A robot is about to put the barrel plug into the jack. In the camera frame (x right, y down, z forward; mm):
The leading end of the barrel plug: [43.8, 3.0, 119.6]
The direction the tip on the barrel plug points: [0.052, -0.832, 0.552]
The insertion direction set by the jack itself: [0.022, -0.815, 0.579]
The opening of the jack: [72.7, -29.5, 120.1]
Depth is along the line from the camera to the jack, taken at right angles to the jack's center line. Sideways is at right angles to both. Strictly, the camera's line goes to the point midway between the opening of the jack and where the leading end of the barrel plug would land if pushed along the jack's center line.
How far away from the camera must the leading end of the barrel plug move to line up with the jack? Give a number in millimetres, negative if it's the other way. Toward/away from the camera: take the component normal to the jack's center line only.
-0.6

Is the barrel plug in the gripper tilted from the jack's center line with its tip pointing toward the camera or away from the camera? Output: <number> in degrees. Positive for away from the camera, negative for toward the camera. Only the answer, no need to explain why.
-1

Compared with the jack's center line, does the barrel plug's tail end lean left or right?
left

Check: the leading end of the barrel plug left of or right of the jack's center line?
left
